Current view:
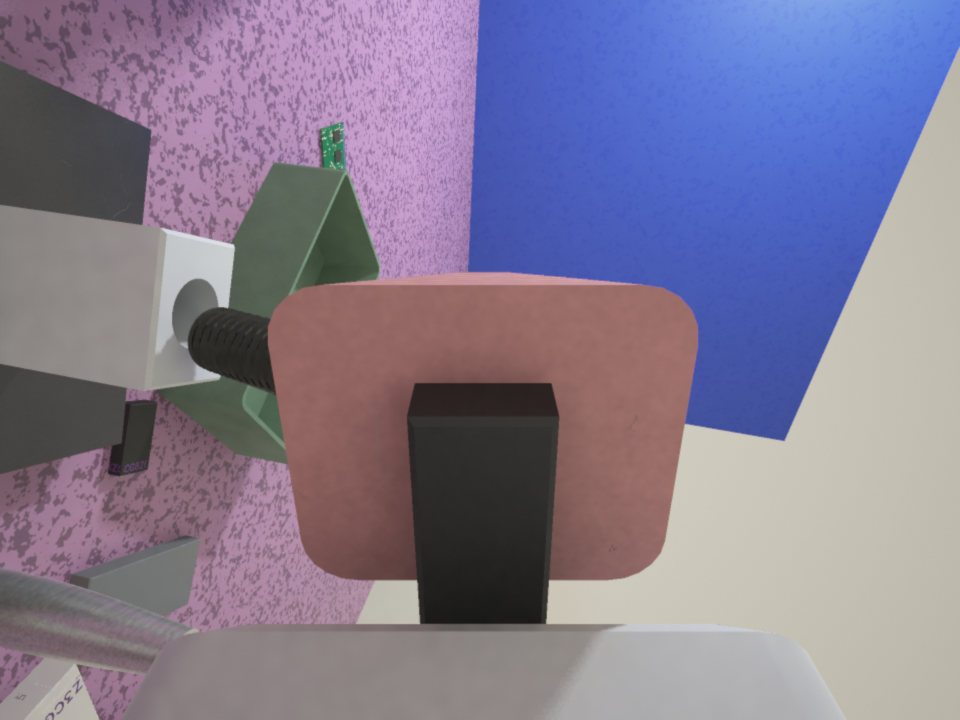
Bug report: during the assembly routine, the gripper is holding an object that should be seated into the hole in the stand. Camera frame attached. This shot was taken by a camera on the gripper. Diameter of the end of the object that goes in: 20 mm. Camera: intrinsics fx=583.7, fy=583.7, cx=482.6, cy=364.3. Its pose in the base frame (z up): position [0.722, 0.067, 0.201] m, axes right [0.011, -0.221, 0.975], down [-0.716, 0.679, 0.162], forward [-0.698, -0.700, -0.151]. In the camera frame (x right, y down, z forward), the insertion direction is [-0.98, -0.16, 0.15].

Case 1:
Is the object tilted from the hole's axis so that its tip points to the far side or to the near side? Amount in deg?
Far side, 20 degrees
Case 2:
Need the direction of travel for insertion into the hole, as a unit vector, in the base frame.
[0.00, 0.00, -1.00]
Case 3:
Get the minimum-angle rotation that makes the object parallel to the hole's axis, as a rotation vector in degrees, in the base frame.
[17, -11, 0]
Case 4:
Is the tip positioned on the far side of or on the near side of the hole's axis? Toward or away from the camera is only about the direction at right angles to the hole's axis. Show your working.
Tip at (216, 338), hole at (196, 313)
Gap along the axis ≈ 5.6 mm
Pushed straight in, it lands at (199, 335)
Its miss has a component of 6.9 px to the far side
Scale that way ≈ 2.17 px/mm
Offset = 6.9 / 2.17 = 3.2 mm
=> Far side
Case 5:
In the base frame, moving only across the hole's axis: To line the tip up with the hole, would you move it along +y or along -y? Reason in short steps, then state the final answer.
Move toward the bottom of the picture ≈ -6.2 mm, along [-0.70, 0.72, 0.00]
Move to the far side ≈ -3.2 mm, along [-0.72, -0.70, 0.00]
y: -6.2 × 0.72 + -3.2 × -0.7 = -2.2 mm
=> -y
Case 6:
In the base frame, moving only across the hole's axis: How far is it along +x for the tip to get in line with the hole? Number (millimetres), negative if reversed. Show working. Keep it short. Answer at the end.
Move toward the bottom of the picture ≈ -6.2 mm, along [-0.70, 0.72, 0.00]
Move to the far side ≈ -3.2 mm, along [-0.72, -0.70, 0.00]
x: -6.2 × -0.7 + -3.2 × -0.72 = 6.6 mm
=> 6.6
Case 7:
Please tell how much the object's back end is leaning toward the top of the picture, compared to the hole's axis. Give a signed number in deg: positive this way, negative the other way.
-5
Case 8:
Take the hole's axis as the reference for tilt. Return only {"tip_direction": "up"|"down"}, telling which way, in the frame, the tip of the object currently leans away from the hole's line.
{"tip_direction": "up"}
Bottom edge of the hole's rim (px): (190, 348)
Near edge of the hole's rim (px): (172, 309)
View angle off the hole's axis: 55 degrees
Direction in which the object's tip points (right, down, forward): [-0.85, -0.22, 0.47]
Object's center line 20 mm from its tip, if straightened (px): (279, 349)
